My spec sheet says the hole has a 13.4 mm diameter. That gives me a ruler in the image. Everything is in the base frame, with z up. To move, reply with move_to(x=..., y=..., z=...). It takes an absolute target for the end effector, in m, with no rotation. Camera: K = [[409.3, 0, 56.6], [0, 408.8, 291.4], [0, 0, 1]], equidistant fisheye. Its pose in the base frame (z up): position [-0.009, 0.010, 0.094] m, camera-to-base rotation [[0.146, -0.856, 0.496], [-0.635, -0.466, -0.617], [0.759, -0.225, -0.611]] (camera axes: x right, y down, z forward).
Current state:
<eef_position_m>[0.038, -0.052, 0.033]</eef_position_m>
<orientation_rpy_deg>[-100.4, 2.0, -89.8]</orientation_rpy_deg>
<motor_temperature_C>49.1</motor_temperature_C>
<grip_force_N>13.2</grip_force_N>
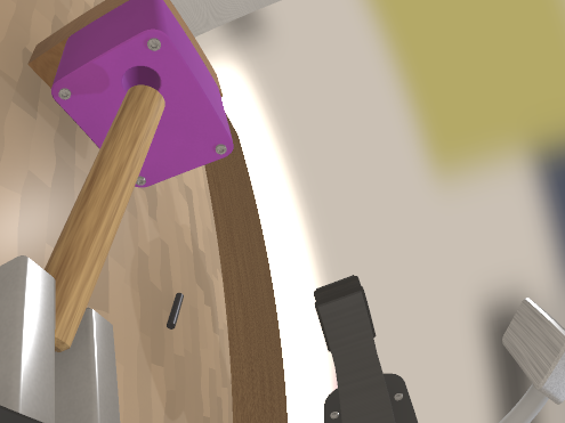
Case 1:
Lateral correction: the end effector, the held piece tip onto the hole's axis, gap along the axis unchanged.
move_to(x=0.038, y=-0.052, z=0.031)
